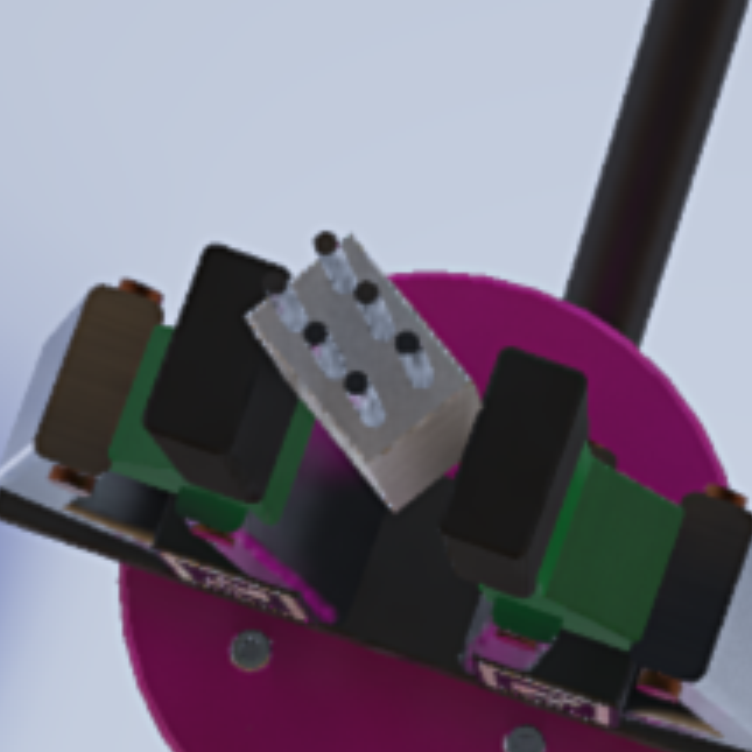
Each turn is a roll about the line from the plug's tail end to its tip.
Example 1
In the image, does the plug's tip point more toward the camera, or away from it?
toward
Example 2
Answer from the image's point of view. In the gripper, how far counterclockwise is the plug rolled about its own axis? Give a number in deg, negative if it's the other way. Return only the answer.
-32
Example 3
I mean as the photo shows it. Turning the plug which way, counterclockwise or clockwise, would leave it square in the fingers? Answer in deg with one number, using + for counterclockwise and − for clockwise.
32
